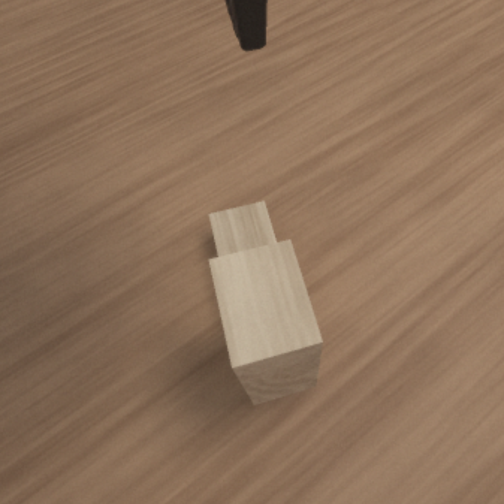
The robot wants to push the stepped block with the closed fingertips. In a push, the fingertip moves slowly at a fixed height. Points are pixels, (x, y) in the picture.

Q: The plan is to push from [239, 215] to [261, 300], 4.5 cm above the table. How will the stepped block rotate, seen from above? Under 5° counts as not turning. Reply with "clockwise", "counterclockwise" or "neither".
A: neither
